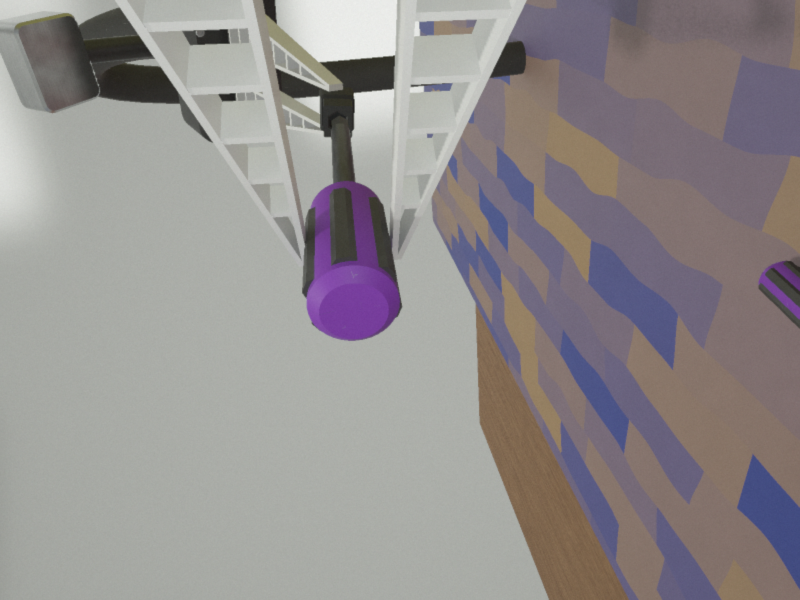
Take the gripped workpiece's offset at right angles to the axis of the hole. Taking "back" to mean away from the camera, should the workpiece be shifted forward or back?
back

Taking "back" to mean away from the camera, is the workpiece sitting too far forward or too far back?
too far forward

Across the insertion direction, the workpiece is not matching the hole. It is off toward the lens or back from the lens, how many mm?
Toward the lens, 2.7 mm.

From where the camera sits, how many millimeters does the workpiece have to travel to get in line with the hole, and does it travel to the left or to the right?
0.8 mm, to the left

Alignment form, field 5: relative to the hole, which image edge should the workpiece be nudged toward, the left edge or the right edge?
Left edge

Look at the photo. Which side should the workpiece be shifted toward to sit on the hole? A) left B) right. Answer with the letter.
A
